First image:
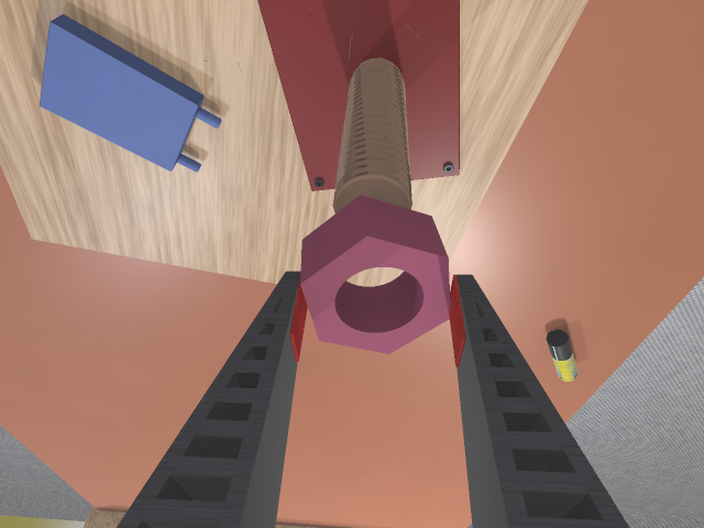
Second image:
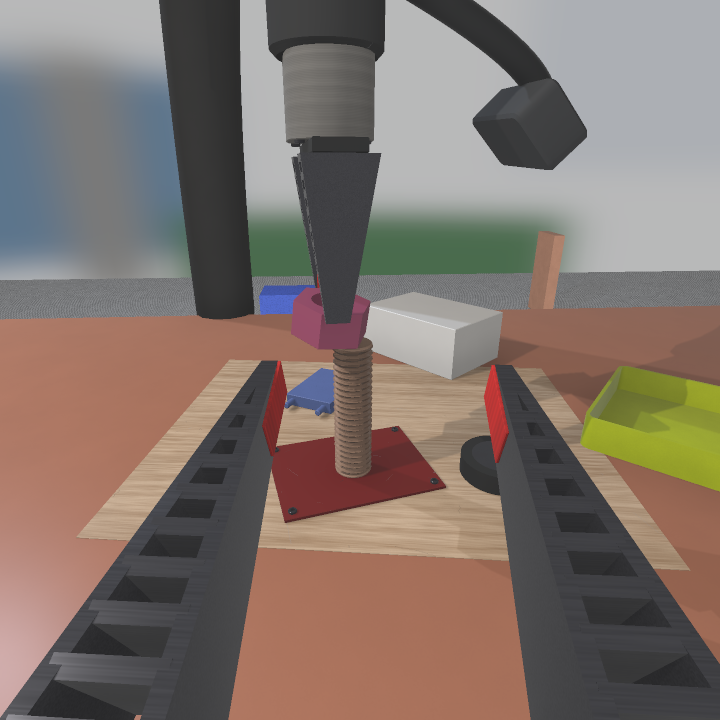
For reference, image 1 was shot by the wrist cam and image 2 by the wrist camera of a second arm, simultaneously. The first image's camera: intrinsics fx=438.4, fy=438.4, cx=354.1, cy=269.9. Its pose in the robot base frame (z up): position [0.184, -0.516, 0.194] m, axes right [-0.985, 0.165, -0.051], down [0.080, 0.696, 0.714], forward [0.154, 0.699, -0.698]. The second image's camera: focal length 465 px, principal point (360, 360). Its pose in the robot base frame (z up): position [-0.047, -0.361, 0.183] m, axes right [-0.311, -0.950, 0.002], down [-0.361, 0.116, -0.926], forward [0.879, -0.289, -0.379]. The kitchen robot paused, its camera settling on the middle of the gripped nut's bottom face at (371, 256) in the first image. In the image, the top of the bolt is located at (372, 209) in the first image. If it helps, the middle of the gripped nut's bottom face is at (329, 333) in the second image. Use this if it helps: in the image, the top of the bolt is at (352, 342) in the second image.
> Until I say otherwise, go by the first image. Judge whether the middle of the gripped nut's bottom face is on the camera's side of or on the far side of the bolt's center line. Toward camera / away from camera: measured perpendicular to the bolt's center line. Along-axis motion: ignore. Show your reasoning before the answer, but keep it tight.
The first image: leading end at (371, 256), bolt at (372, 209)
The second image: leading end at (329, 333), bolt at (352, 342)
Let g be the gap along the axis, d the offset away from the first image's camera, and s the offset to the right in the first image
s ≈ 0.3 mm
In the first image it looks 14.4 mm out along the axis: 0.61 g + 0.79 d = 14.4
In the second image it looks 4.9 mm out along the axis: 0.94 g - 0.05 d - 0.34 s = 4.9
Solving: g = 6.0 mm, d = 13.6 mm
So: Far side
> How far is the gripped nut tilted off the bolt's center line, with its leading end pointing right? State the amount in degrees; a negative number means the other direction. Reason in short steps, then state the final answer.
Leading end at (371, 256)
20 mm back along its center line: (379, 301)
If it were straight, that would be at (370, 307)
The difference has a component of 8.9 px right
At about 3.65 px/mm, that's 8.9 / 3.65 = 2.4 mm
Its tail end leans asin(2.4 / 20) = 7° that way, so its leading end points left
So: -7
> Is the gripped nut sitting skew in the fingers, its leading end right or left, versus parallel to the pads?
Left
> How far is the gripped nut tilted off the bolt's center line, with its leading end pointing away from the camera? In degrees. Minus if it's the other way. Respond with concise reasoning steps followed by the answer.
If it were straight, the gripped nut would be seen about 44° from end-on
It's seen about 38° from end-on
Its tail end leans 44 - 38 = 6° towards the camera, so its leading end points away from the camera
So: 6
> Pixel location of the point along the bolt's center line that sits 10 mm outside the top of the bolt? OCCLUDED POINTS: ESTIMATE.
(371, 231)
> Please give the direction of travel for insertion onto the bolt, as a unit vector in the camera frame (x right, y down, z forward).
[0.05, -0.71, 0.70]
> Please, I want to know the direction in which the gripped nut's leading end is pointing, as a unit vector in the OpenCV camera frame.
[-0.07, -0.63, 0.78]
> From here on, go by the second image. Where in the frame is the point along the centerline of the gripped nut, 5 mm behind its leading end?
(330, 325)
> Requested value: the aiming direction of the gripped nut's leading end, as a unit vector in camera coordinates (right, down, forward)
[-0.14, 0.87, 0.47]
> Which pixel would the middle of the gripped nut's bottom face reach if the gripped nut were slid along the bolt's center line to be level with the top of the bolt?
(329, 343)
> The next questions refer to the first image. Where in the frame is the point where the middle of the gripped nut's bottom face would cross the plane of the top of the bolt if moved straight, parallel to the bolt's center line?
(372, 243)
